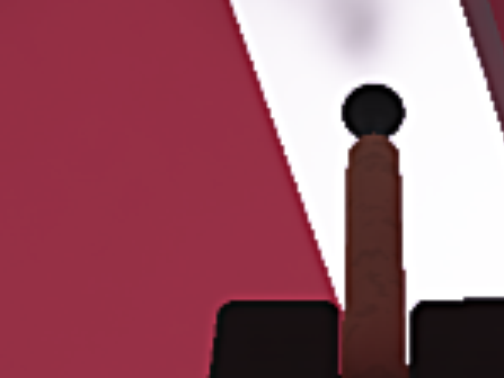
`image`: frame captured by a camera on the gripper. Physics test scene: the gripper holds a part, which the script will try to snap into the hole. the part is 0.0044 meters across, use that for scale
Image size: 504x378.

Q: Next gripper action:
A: It's lined up and straight, so slide it straight in.
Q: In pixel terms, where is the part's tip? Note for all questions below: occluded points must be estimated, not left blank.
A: (373, 159)
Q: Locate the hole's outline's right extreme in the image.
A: (405, 112)
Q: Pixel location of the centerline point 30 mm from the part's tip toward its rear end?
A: (374, 336)
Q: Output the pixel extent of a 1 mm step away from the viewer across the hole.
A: 10.9
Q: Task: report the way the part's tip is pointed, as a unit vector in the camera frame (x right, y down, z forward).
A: [-0.04, -0.34, 0.94]
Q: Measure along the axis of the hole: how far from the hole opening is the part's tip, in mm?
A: 11 mm
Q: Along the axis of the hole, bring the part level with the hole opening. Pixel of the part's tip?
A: (373, 107)
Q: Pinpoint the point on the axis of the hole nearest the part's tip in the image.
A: (373, 164)
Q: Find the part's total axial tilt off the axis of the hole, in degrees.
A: 0.1°
